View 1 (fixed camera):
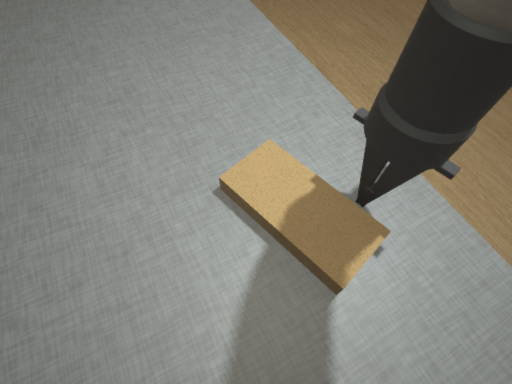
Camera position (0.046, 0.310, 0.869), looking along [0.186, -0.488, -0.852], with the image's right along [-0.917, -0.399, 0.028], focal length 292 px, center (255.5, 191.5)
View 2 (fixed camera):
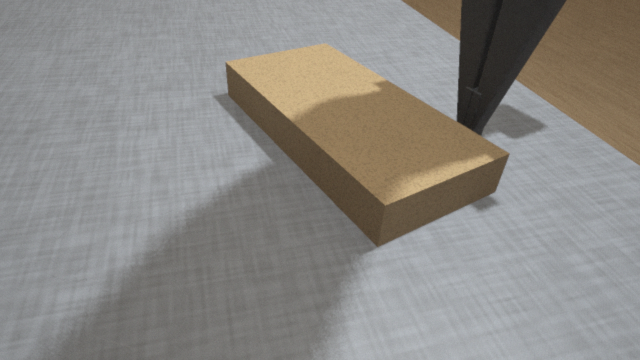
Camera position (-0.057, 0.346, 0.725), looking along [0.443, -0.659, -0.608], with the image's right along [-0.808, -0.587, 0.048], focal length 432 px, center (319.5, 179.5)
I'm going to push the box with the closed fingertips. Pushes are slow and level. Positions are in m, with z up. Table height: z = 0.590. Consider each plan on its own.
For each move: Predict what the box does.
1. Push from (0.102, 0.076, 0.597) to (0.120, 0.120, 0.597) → It slides, and turns counterclockwise by about 15° (seen from above).
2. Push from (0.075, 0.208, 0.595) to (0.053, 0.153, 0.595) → It slides along with almost no turn.
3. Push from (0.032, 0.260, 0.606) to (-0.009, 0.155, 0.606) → It slides, and turns counterclockwise by about 35° (seen from above).
